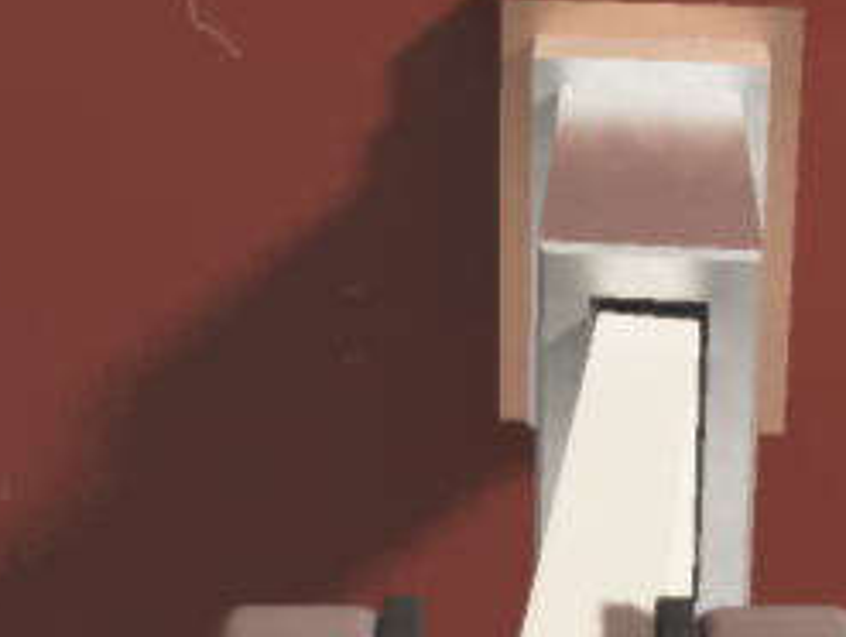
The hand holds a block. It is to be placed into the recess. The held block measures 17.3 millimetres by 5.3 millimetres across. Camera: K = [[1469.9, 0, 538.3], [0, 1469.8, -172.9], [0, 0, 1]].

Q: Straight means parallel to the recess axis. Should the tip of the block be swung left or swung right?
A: It should be swung left.
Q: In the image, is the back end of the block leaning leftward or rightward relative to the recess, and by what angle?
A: Leftward, 5°
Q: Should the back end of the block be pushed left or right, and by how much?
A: Right, 5°
